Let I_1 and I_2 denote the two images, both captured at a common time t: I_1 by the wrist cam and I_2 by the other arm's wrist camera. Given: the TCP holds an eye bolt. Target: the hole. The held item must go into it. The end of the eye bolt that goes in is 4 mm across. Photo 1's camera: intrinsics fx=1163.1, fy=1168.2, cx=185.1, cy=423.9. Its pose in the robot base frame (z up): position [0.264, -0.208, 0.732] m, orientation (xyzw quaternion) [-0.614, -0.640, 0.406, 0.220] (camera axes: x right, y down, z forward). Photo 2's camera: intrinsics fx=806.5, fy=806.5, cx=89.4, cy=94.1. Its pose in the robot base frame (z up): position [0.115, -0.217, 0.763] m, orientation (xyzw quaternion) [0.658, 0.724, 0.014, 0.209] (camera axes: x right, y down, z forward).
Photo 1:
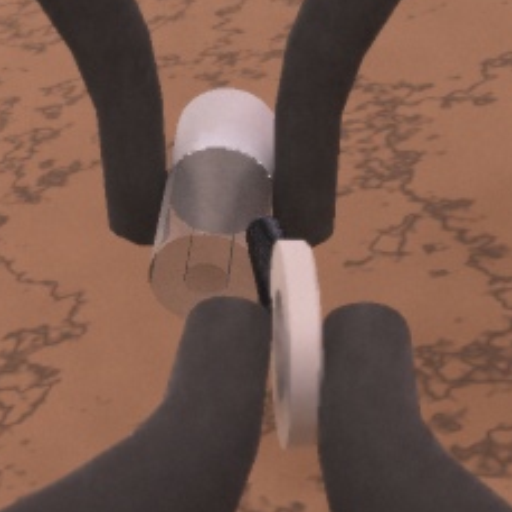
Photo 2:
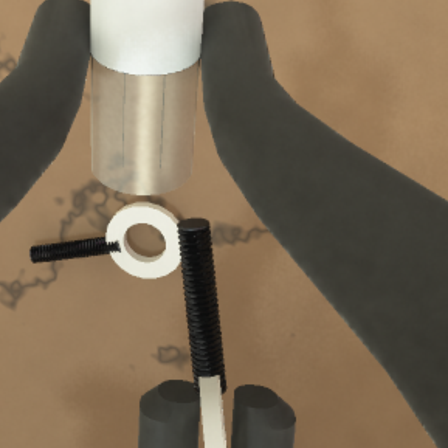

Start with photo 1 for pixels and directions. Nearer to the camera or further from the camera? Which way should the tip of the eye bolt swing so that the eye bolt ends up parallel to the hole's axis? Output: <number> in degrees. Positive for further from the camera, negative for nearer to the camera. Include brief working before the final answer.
Tip at (264, 233)
30 mm back along its center line: (299, 363)
If it were straight, that would be at (241, 457)
The difference has a component of 83.6 px nearer to the camera
At about 8.47 px/mm, that's 83.6 / 8.47 = 9.9 mm
Its back end leans asin(9.9 / 30) = 19° that way, so its tip points further from the camera
Answer: -19
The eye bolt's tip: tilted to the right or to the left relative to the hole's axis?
Left
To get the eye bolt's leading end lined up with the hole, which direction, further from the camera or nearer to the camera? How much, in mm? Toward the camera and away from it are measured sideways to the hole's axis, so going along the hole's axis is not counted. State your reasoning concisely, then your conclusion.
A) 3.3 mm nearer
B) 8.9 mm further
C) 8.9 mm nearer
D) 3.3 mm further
Photo 1: tip at (264, 233), hole at (206, 280)
Photo 2: tip at (193, 222), hole at (141, 165)
Let g be the gap along the axis, d the offset away from photo 1's camera, and s the offset to the right in photo 1
s ≈ 5.4 mm
In photo 1 it looks -5.5 mm out along the axis: 0.65 g + 0.76 d - 0.02 s = -5.5
In photo 2 it looks 6.4 mm out along the axis: 0.84 g - 0.55 d - 0.05 s = 6.4
Solving: g = 2.1 mm, d = -8.9 mm
Answer: B
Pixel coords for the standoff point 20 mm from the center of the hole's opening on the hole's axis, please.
(186, 416)
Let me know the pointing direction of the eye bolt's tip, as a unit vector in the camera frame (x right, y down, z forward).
[-0.03, -0.48, 0.88]
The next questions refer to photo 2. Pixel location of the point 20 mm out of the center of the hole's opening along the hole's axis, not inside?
(137, 288)
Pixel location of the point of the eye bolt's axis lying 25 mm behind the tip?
(213, 419)
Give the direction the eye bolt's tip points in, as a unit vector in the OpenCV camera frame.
[-0.12, -0.98, -0.16]
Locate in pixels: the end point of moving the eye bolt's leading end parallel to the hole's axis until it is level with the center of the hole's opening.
(194, 208)
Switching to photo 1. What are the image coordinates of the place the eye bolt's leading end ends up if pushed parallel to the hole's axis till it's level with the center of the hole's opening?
(265, 220)
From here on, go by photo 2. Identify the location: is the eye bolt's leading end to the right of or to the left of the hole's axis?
Right
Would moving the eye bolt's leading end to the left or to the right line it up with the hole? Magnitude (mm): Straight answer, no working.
Left, 6.5 mm
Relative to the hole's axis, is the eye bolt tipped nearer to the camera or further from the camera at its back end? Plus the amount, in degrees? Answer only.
Nearer, 18°
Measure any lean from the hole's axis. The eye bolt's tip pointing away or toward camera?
away
